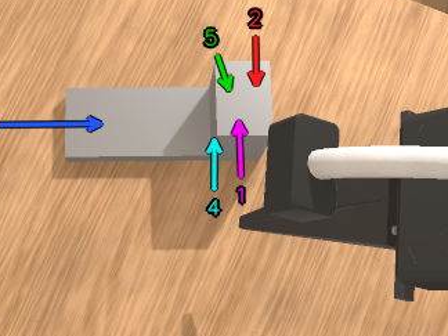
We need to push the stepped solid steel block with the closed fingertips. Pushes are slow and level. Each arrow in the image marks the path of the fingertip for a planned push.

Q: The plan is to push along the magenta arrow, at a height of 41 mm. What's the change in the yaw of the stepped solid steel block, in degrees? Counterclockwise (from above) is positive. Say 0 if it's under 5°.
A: 14
